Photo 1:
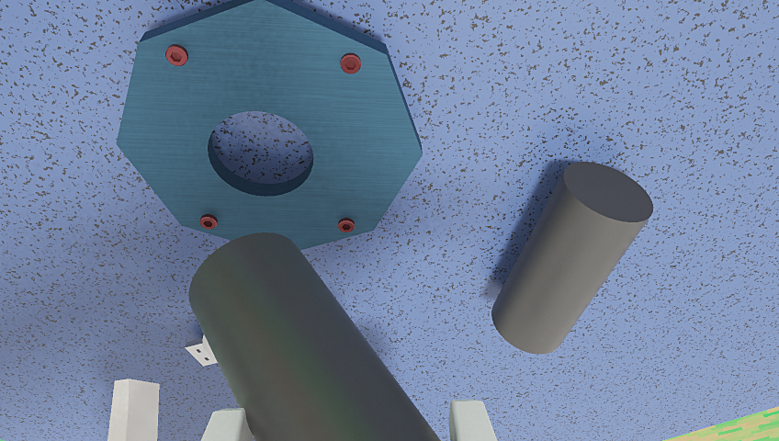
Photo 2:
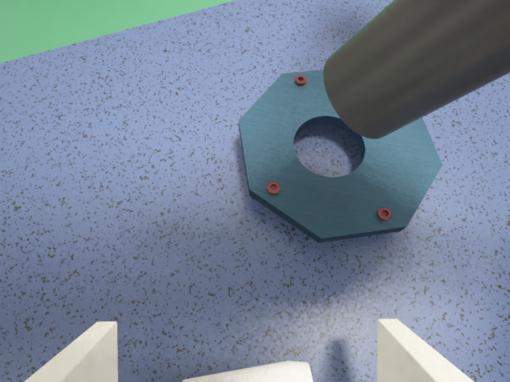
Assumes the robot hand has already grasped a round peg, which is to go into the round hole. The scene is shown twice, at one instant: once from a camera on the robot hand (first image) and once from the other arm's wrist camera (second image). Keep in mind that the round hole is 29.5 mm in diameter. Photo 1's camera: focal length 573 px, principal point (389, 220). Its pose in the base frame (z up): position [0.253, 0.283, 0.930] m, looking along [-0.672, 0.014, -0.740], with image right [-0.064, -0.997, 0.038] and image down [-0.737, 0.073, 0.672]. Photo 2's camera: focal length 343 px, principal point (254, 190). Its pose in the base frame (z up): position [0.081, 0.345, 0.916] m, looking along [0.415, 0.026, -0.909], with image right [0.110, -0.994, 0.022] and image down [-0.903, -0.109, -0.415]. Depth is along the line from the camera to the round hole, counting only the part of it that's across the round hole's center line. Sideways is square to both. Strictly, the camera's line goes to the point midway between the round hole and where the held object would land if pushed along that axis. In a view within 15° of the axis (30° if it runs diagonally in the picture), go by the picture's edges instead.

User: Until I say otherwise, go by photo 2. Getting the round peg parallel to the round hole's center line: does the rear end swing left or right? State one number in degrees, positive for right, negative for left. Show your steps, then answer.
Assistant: Leading end at (360, 94)
30 mm back along its center line: (462, 25)
If it were straight, that would be at (402, 0)
The difference has a component of 68.3 px right
At about 4.72 px/mm, that's 68.3 / 4.72 = 14.5 mm
Its rear end leans asin(14.5 / 30) = 29° that way, so its leading end points left
Answer: -29
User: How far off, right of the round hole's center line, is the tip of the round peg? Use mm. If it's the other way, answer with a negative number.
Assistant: 2.8
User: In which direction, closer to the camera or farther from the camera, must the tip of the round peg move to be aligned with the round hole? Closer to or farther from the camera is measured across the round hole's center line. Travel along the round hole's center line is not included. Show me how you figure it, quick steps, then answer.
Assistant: Photo 2: leading end at (360, 94), round hole at (329, 145)
Photo 1: leading end at (248, 281), round hole at (261, 156)
Let g be the gap along the axis, d the offset away from photo 2's camera, and s the offset to the right in photo 2
s ≈ 2.8 mm
In photo 2 it looks 16.8 mm out along the axis: 0.57 g + 0.82 d - 0.01 s = 16.8
In photo 1 it looks 29.9 mm out along the axis: 0.6 g - 0.8 d - 0.05 s = 29.9
Solving: g = 40.2 mm, d = -7.4 mm
Answer: Farther
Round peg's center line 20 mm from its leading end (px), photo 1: (283, 338)
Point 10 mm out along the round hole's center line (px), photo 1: (256, 178)
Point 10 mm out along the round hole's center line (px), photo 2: (335, 131)
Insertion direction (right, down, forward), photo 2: [-0.02, 0.42, 0.91]
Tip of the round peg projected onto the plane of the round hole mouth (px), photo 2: (329, 161)
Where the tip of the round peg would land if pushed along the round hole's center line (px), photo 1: (268, 177)
